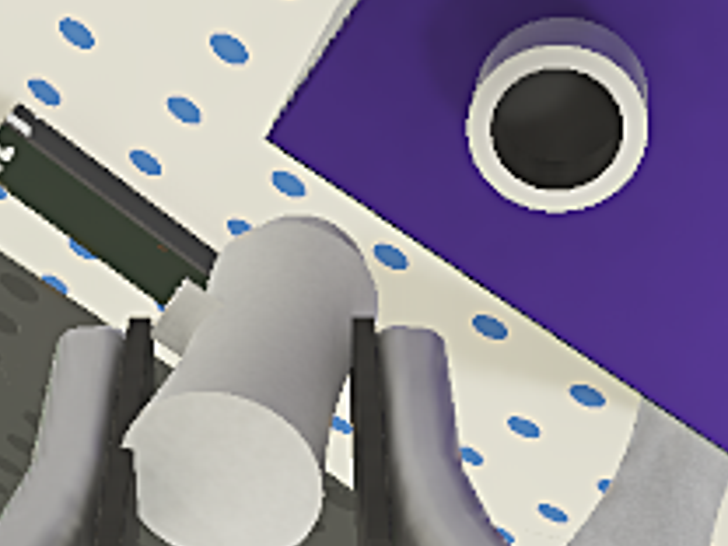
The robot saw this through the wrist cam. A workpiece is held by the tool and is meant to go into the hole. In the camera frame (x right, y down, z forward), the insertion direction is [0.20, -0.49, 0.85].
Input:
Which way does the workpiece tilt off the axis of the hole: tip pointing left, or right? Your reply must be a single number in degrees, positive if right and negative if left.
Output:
0
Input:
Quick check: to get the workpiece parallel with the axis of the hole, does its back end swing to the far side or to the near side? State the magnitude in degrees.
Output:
0 degrees
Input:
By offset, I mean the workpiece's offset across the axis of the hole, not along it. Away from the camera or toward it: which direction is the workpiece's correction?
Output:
Toward the camera.
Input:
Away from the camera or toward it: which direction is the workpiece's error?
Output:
Away from the camera.
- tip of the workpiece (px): (308, 261)
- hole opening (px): (556, 130)
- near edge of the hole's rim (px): (576, 70)
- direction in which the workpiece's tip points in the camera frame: [0.20, -0.50, 0.84]
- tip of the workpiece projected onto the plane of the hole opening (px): (342, 180)
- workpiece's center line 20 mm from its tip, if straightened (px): (262, 372)
